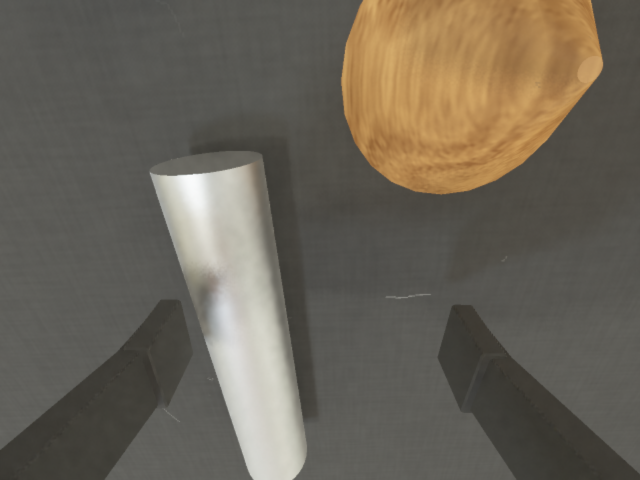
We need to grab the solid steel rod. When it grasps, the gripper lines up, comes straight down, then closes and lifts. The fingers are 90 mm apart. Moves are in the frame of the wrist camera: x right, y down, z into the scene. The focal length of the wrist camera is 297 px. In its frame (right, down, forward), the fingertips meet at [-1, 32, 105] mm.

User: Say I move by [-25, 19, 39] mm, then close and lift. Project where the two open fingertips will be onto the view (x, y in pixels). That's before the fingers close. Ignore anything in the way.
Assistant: [172, 344] and [359, 347]

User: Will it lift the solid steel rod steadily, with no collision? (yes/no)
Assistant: yes

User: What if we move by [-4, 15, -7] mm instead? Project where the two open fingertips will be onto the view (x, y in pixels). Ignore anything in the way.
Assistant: [164, 381] and [440, 385]

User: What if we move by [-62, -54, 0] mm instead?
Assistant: [12, 172] and [268, 178]

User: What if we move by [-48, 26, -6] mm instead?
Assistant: [35, 410] and [305, 414]
